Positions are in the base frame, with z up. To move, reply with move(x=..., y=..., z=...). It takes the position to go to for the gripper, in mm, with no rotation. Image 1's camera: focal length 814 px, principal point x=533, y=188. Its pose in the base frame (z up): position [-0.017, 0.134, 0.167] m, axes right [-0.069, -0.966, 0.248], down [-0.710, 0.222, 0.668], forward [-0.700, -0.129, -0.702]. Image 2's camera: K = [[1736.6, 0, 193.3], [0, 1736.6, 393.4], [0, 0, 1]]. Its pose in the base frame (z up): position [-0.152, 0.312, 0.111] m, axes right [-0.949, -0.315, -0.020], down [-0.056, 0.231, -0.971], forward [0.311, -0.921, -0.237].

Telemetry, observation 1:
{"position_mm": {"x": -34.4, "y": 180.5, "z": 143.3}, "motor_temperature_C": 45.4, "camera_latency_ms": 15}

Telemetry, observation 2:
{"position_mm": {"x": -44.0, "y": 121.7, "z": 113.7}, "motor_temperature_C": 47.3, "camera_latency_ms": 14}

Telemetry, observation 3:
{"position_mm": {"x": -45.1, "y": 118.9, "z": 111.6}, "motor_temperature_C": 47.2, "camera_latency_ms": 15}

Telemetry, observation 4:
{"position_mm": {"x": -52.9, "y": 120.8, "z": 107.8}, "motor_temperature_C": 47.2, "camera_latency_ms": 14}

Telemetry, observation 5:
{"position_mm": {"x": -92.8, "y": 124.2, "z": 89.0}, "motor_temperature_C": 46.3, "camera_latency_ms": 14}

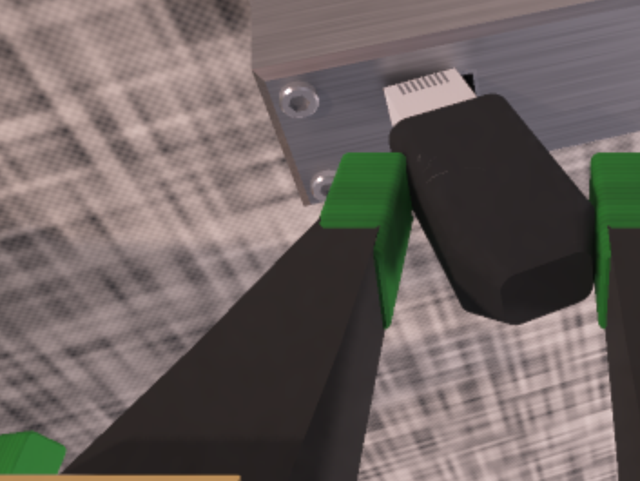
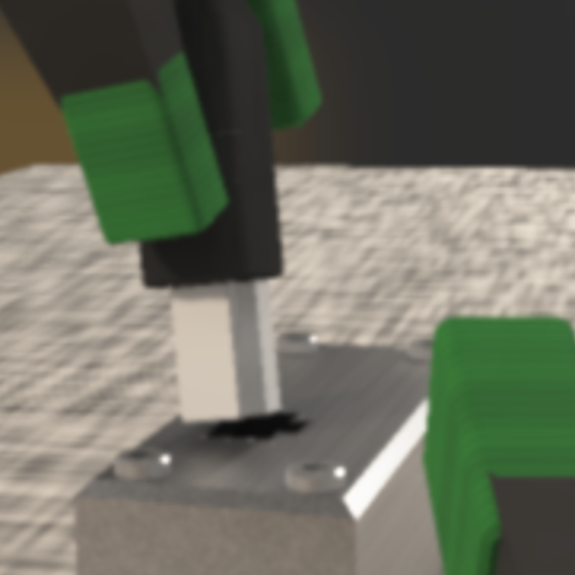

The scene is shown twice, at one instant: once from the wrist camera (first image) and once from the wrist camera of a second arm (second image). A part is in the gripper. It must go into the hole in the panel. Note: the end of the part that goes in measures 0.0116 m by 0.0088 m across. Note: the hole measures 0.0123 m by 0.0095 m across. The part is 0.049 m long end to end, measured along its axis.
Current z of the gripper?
89.0 mm
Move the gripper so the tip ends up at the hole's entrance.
move(x=-95.1, y=121.8, z=87.6)
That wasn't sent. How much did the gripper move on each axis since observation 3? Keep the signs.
{"x": -47.7, "y": 5.3, "z": -22.6}
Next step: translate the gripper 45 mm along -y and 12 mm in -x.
move(x=-104.8, y=79.2, z=89.0)
